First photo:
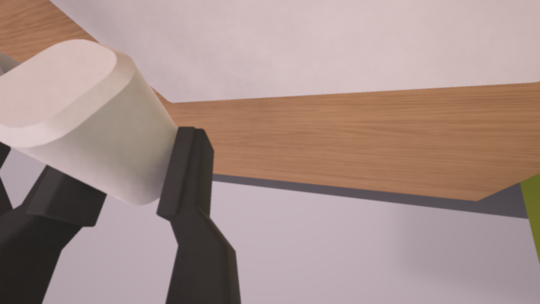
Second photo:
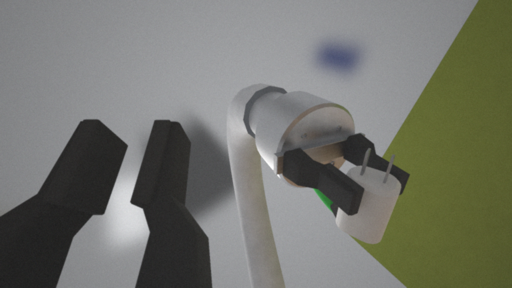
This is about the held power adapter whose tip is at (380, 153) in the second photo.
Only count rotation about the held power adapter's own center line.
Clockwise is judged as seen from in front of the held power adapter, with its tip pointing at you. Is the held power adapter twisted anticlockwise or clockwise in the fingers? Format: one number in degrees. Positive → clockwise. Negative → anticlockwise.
-29
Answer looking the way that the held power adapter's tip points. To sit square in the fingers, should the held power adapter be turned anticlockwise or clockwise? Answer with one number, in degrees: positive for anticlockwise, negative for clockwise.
29
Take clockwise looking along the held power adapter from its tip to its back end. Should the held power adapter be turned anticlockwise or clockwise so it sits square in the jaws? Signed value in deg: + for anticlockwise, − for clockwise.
-29
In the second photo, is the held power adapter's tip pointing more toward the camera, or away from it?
toward
